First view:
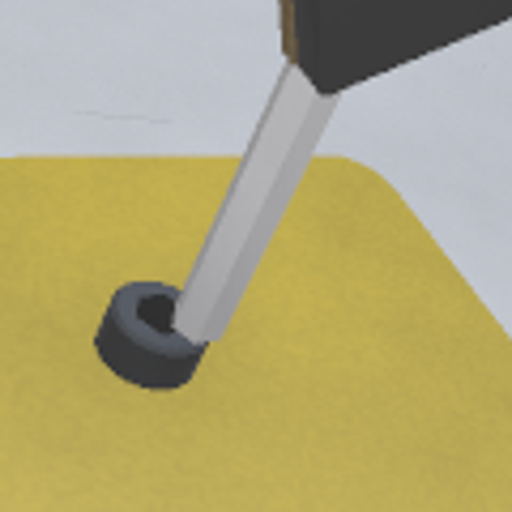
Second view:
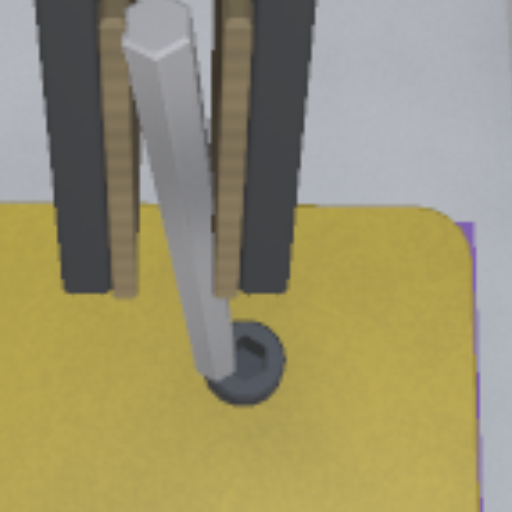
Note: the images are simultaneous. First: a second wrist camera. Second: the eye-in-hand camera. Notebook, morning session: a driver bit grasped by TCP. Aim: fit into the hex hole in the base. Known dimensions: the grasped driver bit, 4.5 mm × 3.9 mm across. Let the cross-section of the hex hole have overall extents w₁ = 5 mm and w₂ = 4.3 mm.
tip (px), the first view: (196, 324)
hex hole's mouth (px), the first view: (163, 314)
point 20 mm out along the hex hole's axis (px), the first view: (256, 116)
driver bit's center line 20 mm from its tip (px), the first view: (283, 142)
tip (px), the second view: (216, 362)
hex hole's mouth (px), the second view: (245, 358)
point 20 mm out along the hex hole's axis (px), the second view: (257, 304)
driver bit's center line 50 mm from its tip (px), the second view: (170, 105)
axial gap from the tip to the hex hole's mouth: 1.7 mm
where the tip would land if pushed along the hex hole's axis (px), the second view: (215, 366)
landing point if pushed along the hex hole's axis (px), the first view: (189, 340)

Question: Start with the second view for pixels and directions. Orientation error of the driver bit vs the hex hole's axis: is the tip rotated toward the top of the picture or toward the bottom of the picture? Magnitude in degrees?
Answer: down, 5.6°

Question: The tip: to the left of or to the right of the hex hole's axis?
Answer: left

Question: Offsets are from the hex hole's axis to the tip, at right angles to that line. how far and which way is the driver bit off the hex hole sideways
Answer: 3.0 mm left

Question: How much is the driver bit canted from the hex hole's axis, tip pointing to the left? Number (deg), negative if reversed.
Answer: -5.1

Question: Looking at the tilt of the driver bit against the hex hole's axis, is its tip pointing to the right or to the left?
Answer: right
